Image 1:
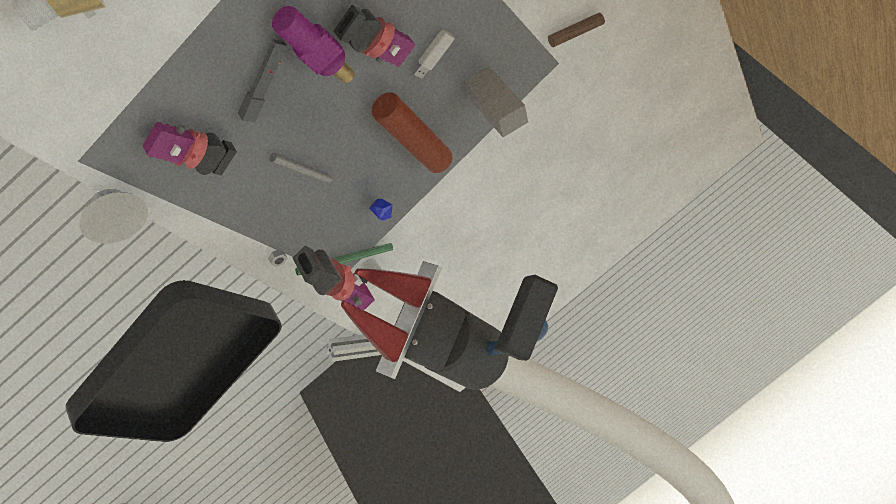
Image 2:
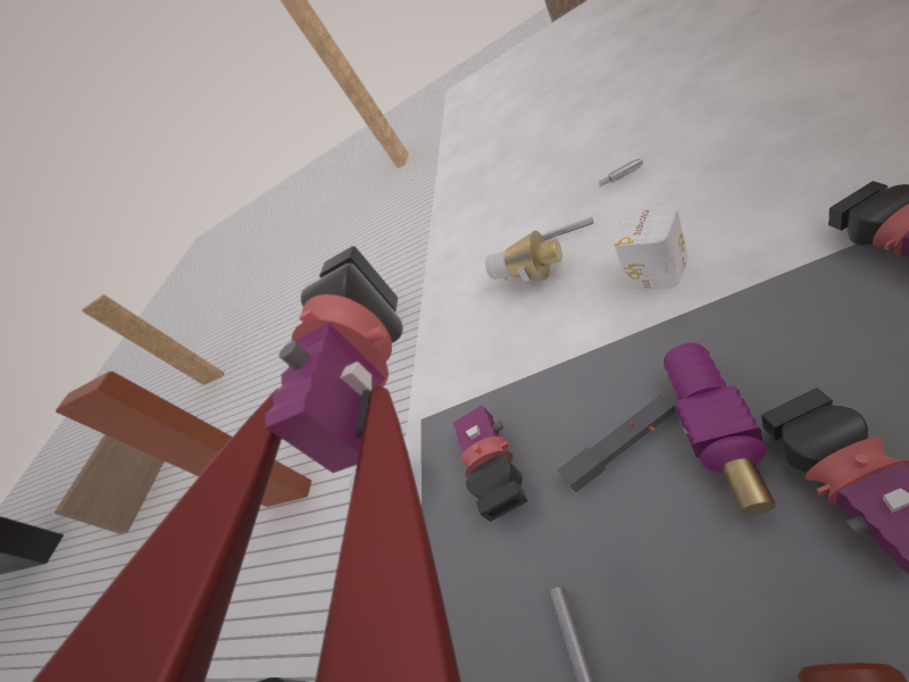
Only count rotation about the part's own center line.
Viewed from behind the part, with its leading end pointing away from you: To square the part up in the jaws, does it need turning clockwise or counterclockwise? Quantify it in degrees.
30.6° clockwise
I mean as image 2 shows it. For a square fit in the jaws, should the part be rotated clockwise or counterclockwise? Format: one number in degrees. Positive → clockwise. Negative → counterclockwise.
+30.6
